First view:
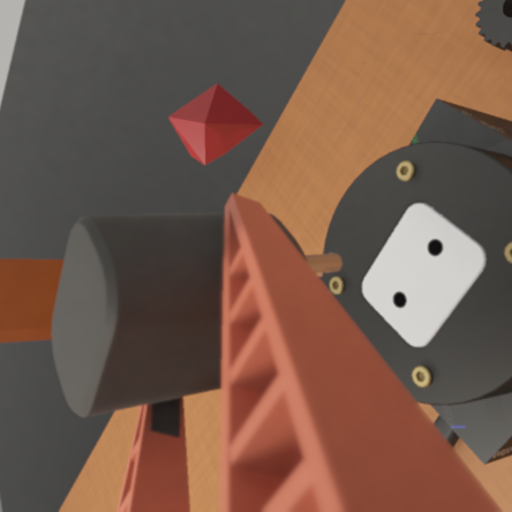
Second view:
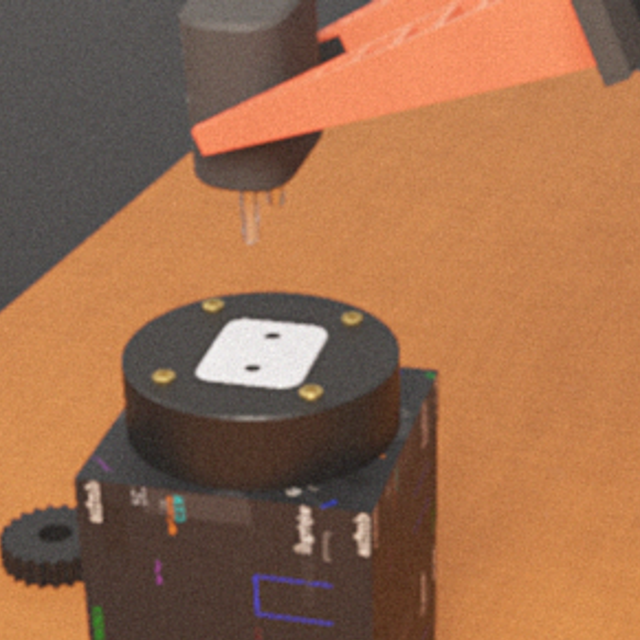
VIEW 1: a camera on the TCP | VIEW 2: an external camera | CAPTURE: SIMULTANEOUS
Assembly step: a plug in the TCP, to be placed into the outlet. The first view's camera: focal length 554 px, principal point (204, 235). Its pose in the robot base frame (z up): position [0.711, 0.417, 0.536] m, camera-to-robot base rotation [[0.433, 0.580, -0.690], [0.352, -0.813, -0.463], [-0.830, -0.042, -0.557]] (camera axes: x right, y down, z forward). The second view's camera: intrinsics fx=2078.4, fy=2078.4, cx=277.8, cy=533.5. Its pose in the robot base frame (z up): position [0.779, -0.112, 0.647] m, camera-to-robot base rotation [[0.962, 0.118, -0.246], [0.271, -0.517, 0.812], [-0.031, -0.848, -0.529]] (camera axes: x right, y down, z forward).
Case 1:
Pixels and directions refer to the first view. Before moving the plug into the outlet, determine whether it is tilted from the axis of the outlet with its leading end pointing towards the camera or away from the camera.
towards
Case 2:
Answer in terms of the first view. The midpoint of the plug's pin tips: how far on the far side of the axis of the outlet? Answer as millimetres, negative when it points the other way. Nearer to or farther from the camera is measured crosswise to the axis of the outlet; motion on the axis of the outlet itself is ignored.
0.0
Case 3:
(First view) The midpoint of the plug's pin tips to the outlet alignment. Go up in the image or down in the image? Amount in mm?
up, 4.3 mm
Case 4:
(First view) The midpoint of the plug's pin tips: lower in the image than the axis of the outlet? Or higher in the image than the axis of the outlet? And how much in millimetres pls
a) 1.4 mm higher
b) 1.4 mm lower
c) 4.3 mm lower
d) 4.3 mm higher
c
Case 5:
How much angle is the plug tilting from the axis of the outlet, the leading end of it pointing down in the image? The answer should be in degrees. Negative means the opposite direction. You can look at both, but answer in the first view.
-4.2
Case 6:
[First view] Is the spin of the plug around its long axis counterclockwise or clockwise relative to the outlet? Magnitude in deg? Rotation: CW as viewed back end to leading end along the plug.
clockwise, 3.3°
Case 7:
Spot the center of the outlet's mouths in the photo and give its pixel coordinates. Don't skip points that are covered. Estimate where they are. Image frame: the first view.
(416, 274)
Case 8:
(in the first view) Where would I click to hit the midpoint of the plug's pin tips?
(320, 291)
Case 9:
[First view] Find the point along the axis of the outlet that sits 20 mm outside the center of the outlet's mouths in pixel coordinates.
(370, 274)
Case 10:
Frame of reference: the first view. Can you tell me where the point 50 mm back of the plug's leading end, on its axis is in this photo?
(130, 313)
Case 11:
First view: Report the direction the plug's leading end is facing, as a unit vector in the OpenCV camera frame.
[0.86, -0.04, 0.51]
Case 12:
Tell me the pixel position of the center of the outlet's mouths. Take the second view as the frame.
(262, 351)
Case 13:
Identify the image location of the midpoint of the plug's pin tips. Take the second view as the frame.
(264, 221)
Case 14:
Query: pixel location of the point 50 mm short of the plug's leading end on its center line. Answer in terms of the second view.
(251, 35)
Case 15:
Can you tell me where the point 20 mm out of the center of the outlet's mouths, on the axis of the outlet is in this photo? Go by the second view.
(260, 282)
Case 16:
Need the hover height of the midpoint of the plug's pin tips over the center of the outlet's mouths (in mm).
38.7 mm
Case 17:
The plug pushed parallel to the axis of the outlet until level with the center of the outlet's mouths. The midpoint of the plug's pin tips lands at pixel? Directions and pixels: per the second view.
(269, 358)
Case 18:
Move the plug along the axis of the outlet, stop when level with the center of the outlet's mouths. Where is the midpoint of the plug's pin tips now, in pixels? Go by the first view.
(417, 289)
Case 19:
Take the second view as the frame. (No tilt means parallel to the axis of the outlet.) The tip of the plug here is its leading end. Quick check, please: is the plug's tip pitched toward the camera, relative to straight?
No
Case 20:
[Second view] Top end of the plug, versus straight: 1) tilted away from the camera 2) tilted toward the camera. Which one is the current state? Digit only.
2
